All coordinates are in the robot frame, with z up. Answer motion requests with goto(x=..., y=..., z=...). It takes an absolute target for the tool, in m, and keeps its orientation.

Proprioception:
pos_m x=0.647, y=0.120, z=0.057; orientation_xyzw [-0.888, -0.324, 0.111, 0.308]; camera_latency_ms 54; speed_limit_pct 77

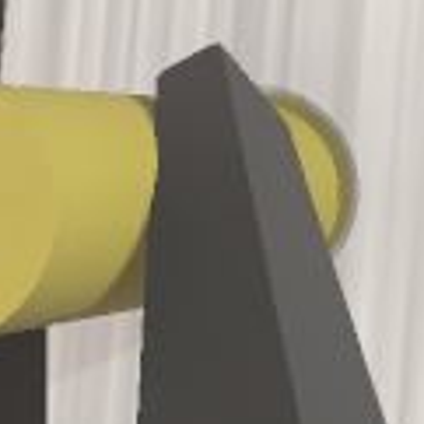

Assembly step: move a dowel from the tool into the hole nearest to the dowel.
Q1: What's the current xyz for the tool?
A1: x=0.647, y=0.120, z=0.057
